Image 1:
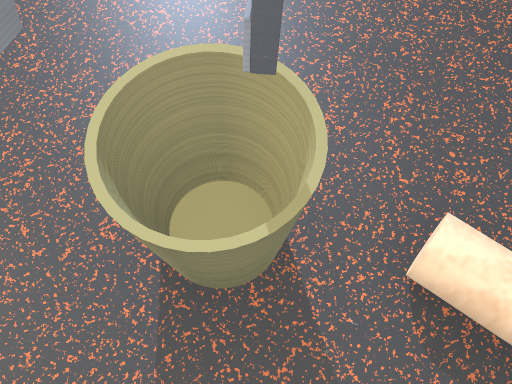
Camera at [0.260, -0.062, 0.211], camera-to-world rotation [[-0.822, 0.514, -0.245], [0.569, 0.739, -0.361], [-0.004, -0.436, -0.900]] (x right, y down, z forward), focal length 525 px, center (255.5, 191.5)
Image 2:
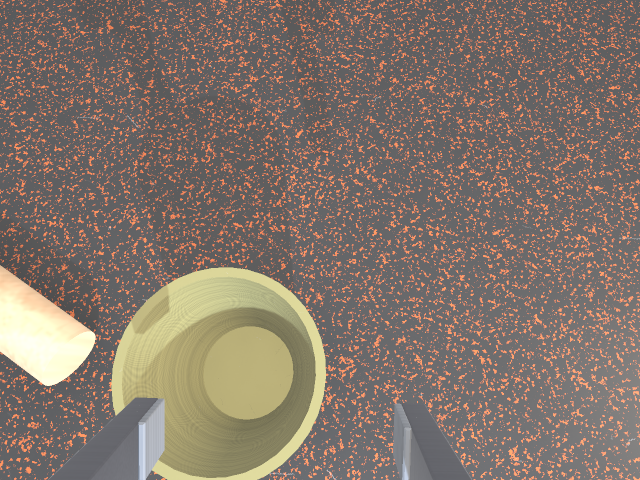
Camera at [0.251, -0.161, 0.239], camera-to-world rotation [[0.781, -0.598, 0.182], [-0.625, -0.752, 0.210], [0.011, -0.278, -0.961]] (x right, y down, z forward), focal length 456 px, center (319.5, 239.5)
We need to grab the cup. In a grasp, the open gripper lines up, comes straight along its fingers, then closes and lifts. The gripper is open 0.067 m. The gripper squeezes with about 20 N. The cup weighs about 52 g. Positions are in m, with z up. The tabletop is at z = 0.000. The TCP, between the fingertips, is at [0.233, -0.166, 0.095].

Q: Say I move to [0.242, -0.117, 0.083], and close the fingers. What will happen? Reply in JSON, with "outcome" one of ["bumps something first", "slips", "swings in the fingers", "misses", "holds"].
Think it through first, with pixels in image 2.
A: Open fingertips: [119, 284] and [314, 288]
Their height above the table: 0.083 m
Way in: clear.
Between the pads: nothing. They close 0.005 m short of it.
Answer: {"outcome": "misses"}

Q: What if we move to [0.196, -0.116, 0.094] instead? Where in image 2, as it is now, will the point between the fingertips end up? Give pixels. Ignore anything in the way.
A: [81, 369]

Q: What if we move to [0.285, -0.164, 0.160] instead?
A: [476, 260]
